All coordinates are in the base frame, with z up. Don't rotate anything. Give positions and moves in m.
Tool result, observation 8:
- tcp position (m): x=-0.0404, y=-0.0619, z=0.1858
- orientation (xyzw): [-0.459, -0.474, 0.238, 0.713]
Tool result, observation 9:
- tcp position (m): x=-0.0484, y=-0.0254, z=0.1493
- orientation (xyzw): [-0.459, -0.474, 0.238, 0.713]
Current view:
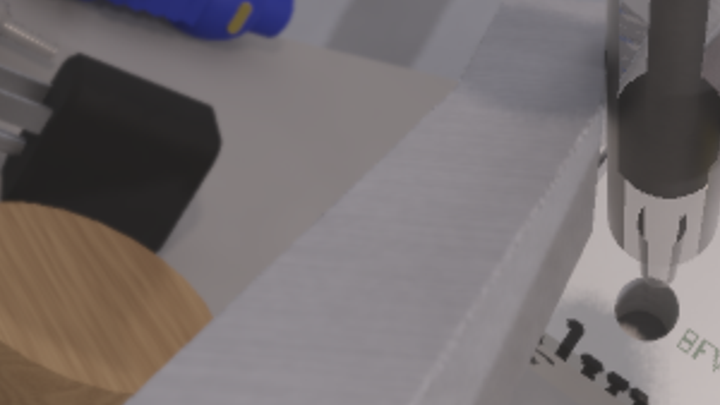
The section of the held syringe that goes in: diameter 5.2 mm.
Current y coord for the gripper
-0.0254 m

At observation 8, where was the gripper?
x=-0.0404, y=-0.0619, z=0.1858

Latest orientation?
[-0.459, -0.474, 0.238, 0.713]
